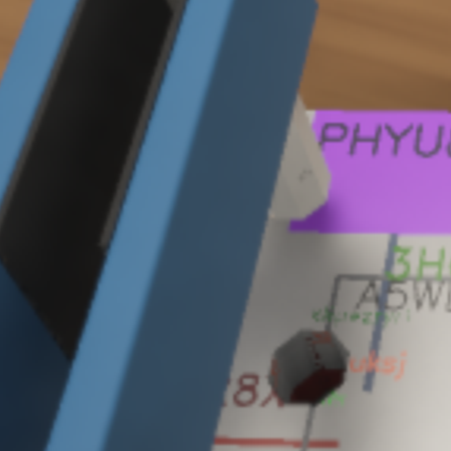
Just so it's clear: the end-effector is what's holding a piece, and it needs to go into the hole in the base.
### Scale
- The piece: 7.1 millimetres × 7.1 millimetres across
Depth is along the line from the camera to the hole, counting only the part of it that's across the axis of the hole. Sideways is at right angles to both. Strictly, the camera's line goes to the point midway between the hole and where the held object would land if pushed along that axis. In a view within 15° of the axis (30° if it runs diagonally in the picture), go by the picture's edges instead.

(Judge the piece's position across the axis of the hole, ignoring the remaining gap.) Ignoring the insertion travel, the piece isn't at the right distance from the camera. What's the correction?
Bring it closer to the camera.
